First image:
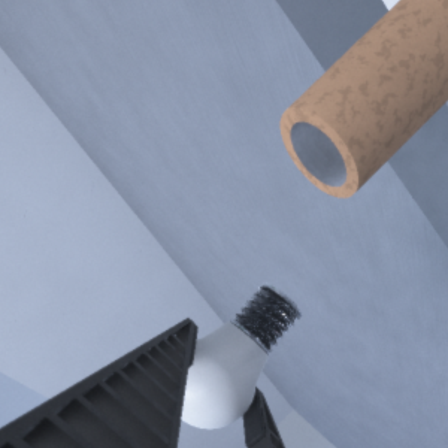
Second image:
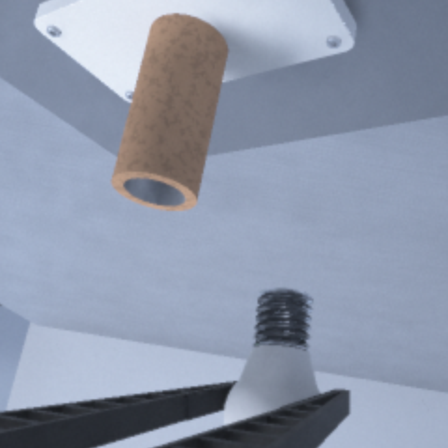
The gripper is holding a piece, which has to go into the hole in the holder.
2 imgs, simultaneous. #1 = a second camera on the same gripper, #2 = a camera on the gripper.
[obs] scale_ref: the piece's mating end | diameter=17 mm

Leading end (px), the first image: [283, 298]
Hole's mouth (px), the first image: [317, 155]
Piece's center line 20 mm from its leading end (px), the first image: [241, 346]
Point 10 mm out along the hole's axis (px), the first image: [287, 185]
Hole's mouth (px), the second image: [154, 192]
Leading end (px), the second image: [285, 295]
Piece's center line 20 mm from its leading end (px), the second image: [279, 362]
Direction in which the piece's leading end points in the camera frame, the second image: [0.09, -0.95, 0.29]
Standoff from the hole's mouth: 20.4 mm
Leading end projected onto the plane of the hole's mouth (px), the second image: [295, 232]
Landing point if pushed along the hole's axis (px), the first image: [327, 254]
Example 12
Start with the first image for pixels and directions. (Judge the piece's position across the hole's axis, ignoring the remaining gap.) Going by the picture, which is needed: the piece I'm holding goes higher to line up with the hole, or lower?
higher
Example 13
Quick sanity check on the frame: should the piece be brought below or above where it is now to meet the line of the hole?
Above
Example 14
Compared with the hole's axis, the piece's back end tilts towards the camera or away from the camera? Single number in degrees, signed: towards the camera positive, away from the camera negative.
-1
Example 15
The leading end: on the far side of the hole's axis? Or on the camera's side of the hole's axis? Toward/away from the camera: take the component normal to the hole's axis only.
Far side
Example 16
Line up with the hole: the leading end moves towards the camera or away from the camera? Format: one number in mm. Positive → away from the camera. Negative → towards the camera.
-38.3
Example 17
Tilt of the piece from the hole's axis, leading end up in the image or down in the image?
Up
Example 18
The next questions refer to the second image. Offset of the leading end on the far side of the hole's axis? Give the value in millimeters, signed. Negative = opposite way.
7.8
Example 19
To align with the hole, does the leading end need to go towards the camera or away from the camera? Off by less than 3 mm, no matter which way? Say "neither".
Towards
